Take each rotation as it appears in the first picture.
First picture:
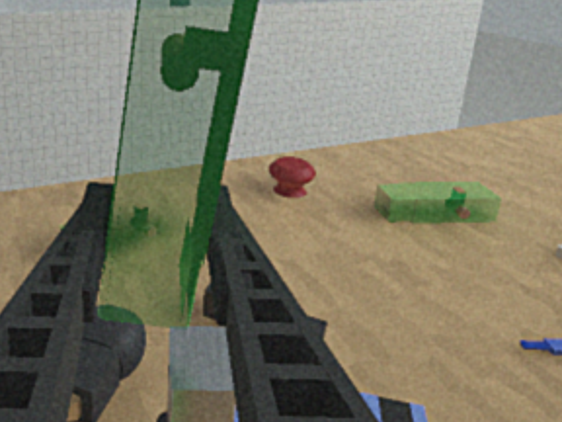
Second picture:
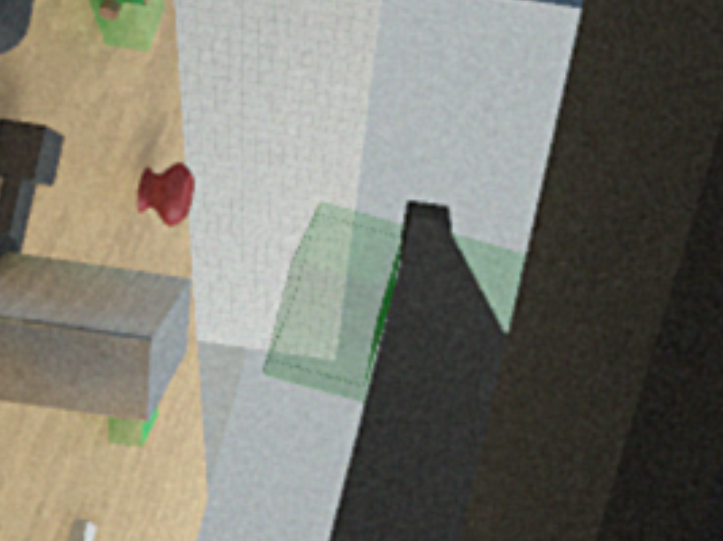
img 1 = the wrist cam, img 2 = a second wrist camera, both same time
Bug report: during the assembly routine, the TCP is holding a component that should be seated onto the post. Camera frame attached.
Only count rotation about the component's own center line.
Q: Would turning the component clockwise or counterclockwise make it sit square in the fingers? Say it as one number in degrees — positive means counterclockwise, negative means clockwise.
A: 0
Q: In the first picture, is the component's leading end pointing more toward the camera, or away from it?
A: Away
